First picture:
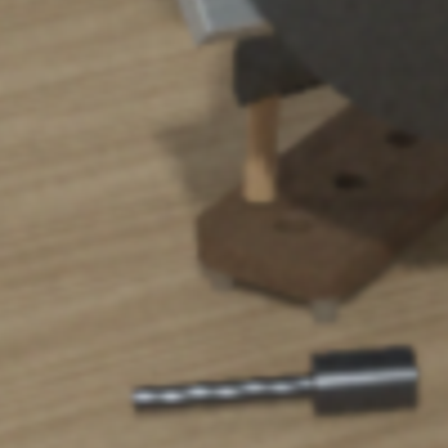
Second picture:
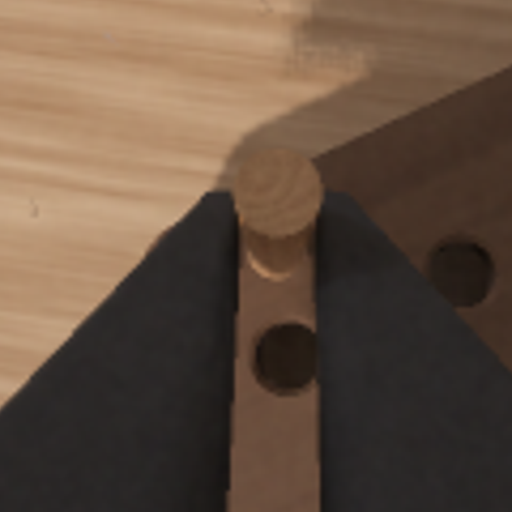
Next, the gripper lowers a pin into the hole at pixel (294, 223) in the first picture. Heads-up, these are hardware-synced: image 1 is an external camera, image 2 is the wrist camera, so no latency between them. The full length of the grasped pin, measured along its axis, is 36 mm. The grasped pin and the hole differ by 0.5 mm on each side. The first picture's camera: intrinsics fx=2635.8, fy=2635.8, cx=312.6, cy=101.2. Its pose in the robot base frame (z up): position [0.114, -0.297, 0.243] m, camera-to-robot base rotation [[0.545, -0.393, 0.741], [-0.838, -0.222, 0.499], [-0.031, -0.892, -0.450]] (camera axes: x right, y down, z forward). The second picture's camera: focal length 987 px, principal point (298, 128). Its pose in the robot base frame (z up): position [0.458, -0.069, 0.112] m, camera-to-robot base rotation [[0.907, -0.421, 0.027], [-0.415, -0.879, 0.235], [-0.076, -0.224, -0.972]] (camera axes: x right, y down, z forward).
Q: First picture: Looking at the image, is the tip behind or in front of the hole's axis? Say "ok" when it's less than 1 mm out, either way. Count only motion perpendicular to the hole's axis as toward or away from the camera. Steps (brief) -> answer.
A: Tip at (259, 195), hole at (294, 223)
Gap along the axis ≈ 1.4 mm
Pushed straight in, it lands at (259, 202)
Its miss has a component of 22.3 px away from the viewer
Scale that way ≈ 2.72 px/mm
Offset = 22.3 / 2.72 = 8.2 mm
=> Behind
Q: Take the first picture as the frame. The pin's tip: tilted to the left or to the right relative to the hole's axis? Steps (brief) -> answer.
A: Tip at (259, 195)
10 mm back along its center line: (262, 145)
If it were straight, that would be at (257, 146)
The difference has a component of 4.7 px to the right
At about 5.6 px/mm, that's 4.7 / 5.6 = 0.8 mm
Its back end leans asin(0.8 / 10) = 5° that way, so its tip points to the left
=> Left
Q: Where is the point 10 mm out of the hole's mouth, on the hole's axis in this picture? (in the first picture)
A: (292, 173)
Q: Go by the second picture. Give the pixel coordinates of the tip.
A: (277, 250)
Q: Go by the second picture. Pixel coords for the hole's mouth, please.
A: (288, 355)
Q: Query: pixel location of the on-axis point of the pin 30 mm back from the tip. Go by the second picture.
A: (277, 205)
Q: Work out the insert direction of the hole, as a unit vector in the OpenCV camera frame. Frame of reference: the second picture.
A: [0.08, 0.22, 0.97]
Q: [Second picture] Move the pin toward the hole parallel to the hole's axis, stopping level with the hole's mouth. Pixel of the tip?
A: (278, 251)
